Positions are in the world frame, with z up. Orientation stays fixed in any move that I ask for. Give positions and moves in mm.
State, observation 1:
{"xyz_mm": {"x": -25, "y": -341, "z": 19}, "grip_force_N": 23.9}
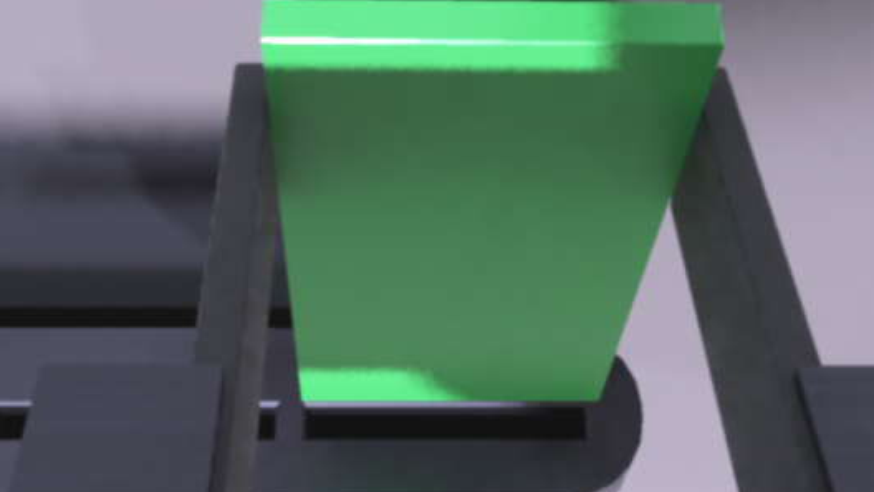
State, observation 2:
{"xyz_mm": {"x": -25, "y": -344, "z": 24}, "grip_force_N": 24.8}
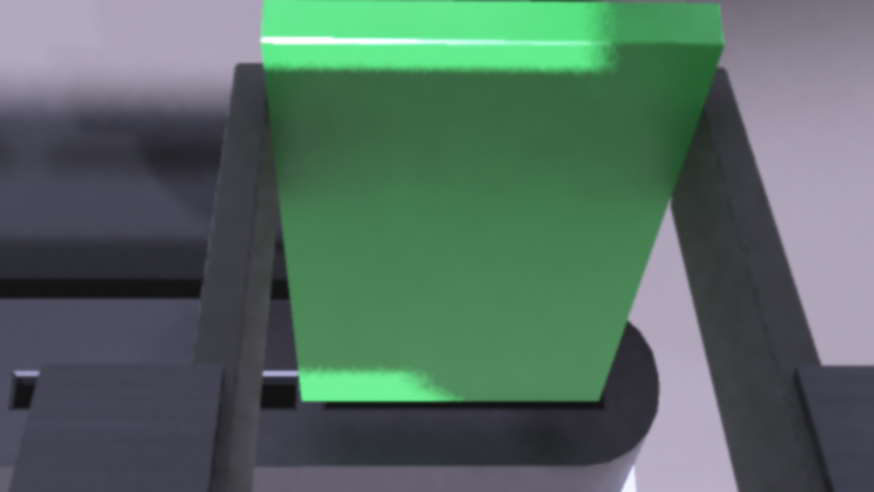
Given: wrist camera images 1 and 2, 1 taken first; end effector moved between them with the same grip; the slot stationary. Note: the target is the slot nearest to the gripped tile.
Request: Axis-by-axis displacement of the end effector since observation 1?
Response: {"x": 0, "y": -3, "z": 5}
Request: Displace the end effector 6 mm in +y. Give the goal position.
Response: {"x": -25, "y": -338, "z": 24}
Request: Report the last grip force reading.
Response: 24.8 N
